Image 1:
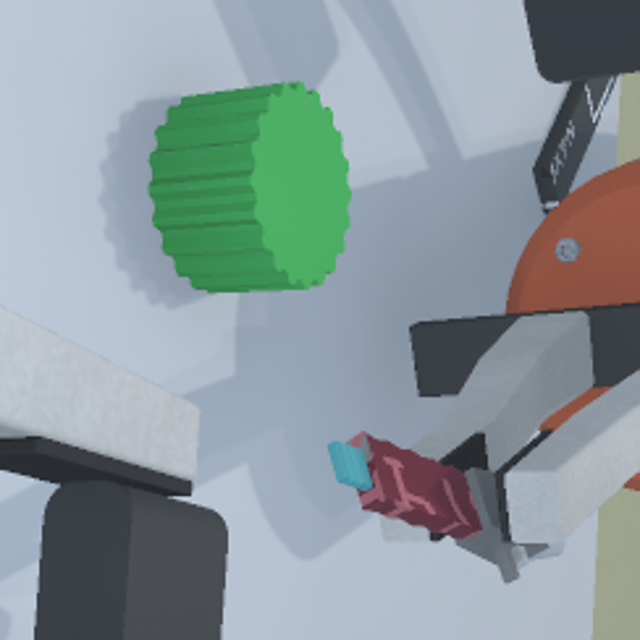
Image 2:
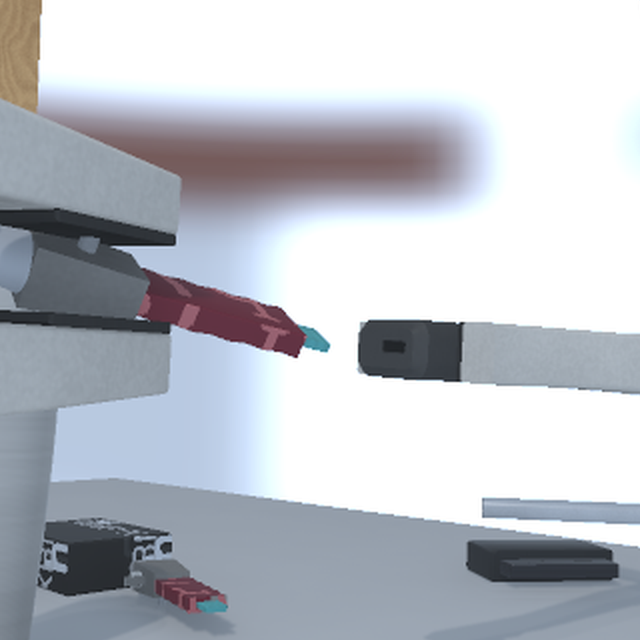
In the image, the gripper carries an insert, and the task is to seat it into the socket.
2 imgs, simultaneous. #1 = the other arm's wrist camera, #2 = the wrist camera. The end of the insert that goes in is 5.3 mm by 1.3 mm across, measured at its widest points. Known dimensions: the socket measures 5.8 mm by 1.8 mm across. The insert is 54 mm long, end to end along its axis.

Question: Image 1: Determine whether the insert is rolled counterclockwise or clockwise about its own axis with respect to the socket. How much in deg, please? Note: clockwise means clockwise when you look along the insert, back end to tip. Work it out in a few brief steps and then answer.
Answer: Across its tip, its midline runs from (330, 441) to (341, 479)
Matched to the socket, that would run from (337, 439) to (333, 482)
So it's rolled about 25° clockwise
Final answer: 25 deg clockwise

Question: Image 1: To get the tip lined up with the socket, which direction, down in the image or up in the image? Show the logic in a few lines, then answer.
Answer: Tip at (335, 460), socket at (196, 576)
Gap along the axis ≈ 26.7 mm
Pushed straight in, it lands at (208, 410)
Its miss has a component of 162.4 px up in the image
Scale that way ≈ 9.92 px/mm
Offset = 162.4 / 9.92 = 16.4 mm
Final answer: down

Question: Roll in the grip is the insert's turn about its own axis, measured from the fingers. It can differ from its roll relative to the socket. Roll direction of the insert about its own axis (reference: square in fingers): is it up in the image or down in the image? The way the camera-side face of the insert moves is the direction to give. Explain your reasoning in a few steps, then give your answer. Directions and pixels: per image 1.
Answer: Across its tip, its midline runs from (330, 441) to (341, 479)
Square in the fingers, that would run from (337, 439) to (333, 482)
So it's rolled about 25° up in the image
Final answer: up

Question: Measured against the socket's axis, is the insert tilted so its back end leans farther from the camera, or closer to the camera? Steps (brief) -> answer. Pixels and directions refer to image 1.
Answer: Tip at (335, 460)
30 mm back along its center line: (469, 508)
If it were straight, that would be at (437, 500)
The difference has a component of 34.1 px closer to the camera
At about 6.48 px/mm, that's 34.1 / 6.48 = 5.3 mm
Its back end leans asin(5.3 / 30) = 10° that way, so its tip points farther from the camera
Final answer: closer
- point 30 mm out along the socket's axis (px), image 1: (338, 602)
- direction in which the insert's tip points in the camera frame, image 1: [-0.63, -0.10, -0.77]
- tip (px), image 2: (321, 341)
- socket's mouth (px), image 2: (393, 346)
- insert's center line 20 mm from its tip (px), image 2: (194, 306)
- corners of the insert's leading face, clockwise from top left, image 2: (316, 328), (331, 345), (327, 353), (312, 337)
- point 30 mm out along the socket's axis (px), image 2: (240, 337)
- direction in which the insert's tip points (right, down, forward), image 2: [0.84, 0.23, 0.49]
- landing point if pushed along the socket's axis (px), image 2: (463, 350)
